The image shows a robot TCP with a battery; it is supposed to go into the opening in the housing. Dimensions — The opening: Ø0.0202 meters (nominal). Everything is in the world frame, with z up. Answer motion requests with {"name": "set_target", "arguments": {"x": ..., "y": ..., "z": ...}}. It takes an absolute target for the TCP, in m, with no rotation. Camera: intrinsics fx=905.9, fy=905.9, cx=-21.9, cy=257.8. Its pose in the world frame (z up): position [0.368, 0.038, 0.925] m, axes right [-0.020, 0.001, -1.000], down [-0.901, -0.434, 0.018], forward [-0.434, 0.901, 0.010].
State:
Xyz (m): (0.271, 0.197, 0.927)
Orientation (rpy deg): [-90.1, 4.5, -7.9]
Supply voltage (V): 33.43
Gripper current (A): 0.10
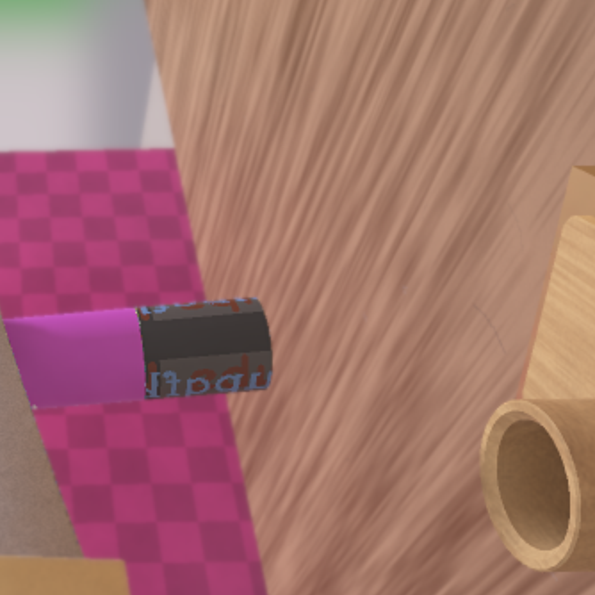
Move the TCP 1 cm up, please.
{"name": "set_target", "arguments": {"x": 0.271, "y": 0.197, "z": 0.937}}
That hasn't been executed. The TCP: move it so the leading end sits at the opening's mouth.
{"name": "set_target", "arguments": {"x": 0.268, "y": 0.158, "z": 0.896}}
